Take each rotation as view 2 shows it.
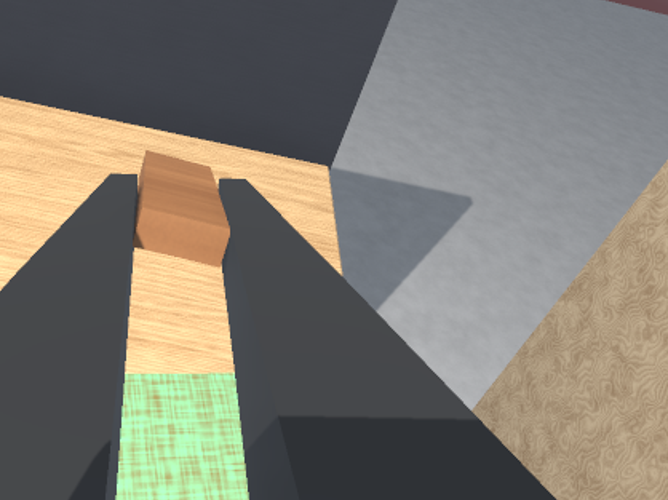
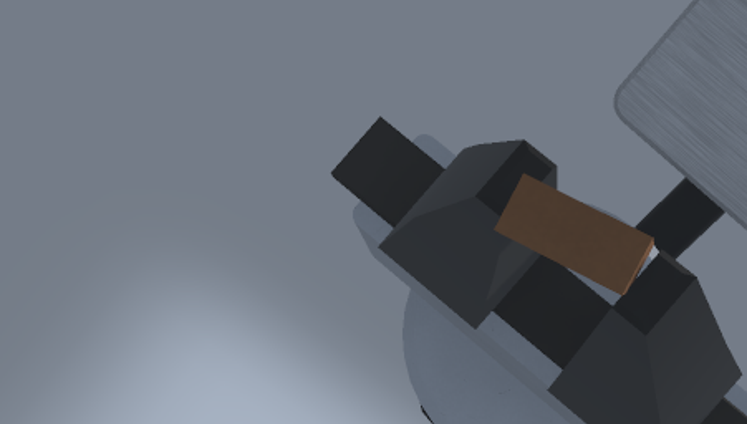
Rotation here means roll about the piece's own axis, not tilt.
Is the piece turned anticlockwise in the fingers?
yes
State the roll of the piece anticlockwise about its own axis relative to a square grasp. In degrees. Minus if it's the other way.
12
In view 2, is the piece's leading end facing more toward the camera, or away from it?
toward
